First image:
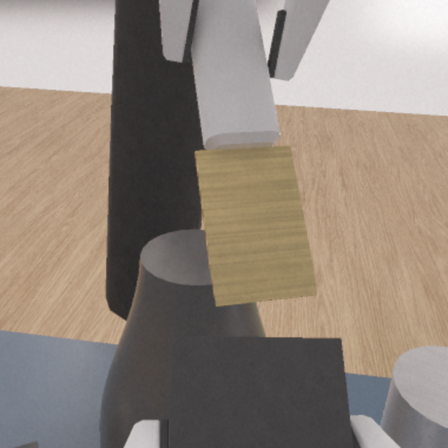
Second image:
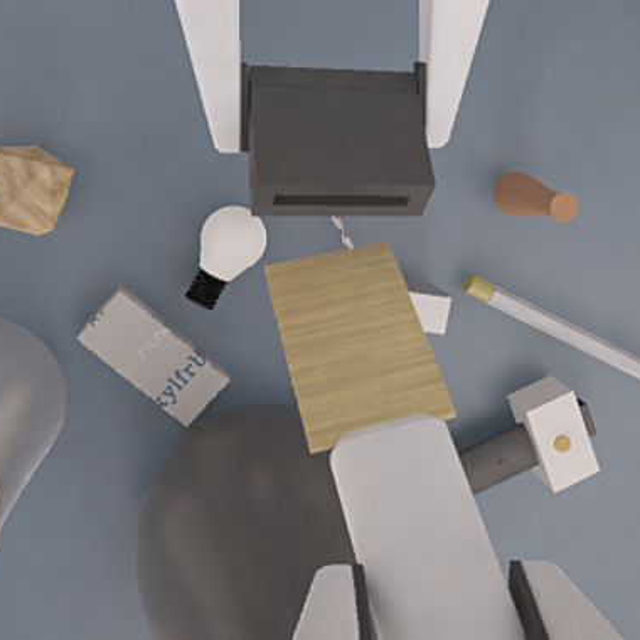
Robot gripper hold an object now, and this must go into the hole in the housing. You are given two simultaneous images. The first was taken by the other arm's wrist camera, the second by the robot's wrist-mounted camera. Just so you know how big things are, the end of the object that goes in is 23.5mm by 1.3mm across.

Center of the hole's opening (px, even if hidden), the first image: x=254, y=343
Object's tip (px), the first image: x=267, y=300
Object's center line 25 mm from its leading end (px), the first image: x=250, y=191
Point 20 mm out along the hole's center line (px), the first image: x=251, y=250
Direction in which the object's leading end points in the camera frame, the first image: [0.13, 0.93, -0.35]
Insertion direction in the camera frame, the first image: [0.00, 0.86, -0.51]
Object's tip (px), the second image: x=326, y=254
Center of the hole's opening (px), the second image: x=342, y=200
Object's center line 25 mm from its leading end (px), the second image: x=365, y=373
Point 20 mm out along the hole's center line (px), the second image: x=354, y=297
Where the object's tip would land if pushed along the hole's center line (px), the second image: x=322, y=209
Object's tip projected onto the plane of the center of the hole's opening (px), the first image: x=269, y=346

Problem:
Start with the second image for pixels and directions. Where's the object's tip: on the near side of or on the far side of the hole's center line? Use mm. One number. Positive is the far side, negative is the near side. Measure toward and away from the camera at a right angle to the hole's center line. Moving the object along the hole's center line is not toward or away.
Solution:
2.2

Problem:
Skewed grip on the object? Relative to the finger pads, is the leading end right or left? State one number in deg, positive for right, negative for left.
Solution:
-14

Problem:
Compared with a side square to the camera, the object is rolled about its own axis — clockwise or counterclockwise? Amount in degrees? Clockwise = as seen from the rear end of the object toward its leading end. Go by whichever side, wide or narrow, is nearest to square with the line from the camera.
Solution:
Clockwise, 11 degrees

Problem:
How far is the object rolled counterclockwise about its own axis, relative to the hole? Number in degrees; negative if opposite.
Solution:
7

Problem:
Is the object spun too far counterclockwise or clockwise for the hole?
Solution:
Counterclockwise

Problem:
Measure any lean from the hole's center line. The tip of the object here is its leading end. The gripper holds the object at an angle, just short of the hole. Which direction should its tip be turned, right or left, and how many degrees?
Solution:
Right, 10 degrees

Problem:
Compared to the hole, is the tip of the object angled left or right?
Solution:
Left.

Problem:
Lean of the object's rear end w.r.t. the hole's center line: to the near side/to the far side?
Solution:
Near side

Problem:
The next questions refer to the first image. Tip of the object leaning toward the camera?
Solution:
No

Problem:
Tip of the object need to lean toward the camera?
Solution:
Yes
